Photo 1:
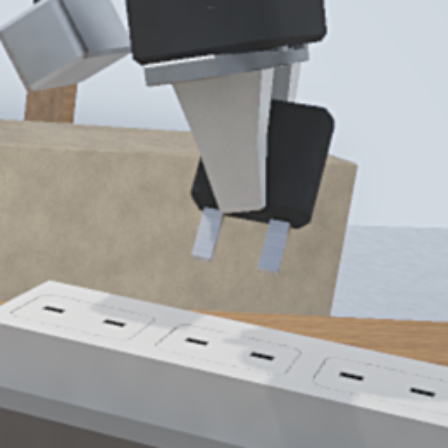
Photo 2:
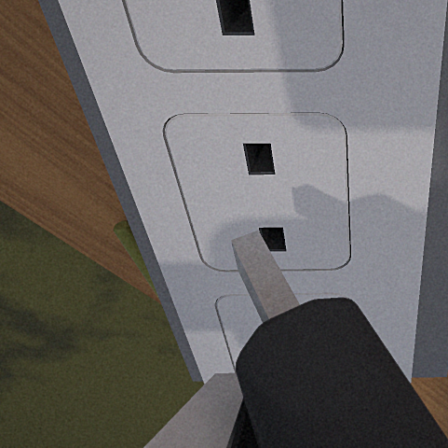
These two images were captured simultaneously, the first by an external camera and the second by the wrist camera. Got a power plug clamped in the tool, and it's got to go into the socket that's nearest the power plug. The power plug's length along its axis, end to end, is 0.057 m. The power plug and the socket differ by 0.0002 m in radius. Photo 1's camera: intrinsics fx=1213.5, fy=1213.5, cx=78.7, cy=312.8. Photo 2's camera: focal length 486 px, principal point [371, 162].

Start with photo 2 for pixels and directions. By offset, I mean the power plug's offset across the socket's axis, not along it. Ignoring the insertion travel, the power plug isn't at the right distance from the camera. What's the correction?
Move it farther from the camera.

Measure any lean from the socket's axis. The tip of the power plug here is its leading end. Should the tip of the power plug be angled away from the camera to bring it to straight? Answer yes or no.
no

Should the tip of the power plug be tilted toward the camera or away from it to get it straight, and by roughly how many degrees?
Toward the camera, 9°

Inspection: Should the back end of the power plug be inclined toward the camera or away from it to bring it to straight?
The back end should be inclined 9° away from the camera.

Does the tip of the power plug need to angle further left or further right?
Further right

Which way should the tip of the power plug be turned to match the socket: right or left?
Right

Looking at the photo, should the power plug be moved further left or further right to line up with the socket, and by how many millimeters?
Further left, 2.0 mm
